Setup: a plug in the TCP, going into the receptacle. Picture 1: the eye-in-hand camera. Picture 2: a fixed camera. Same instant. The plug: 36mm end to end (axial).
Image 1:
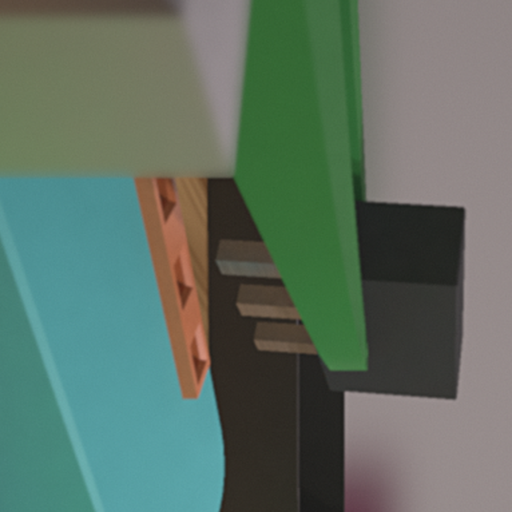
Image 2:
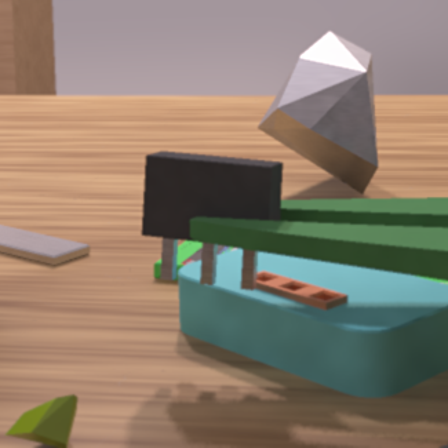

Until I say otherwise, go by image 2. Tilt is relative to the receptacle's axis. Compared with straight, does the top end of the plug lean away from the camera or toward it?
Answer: away
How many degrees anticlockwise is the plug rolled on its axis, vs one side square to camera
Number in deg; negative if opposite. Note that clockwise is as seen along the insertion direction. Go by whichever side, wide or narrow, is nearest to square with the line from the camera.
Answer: -17
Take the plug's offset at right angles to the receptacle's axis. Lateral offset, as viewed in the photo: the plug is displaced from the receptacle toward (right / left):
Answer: Left
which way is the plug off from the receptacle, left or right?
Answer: left
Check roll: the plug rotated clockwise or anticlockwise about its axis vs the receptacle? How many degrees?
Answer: 29 degrees anticlockwise
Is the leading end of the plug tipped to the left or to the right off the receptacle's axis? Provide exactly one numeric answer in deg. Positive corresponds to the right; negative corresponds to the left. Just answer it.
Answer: -4
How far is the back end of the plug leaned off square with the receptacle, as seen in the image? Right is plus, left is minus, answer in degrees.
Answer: 4°
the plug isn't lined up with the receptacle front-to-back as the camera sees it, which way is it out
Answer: forward, toward the camera
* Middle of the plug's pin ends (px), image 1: (241, 299)
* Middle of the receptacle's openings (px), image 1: (183, 277)
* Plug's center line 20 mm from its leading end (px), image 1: (362, 308)
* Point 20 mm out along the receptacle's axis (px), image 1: (335, 277)
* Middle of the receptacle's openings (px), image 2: (293, 286)
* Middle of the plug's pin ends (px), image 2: (207, 283)
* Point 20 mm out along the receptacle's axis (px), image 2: (292, 218)
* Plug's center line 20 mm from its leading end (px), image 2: (211, 213)
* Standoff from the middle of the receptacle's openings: 2.4 mm
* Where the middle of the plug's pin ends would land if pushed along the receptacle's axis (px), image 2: (208, 291)
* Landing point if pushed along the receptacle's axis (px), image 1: (226, 299)
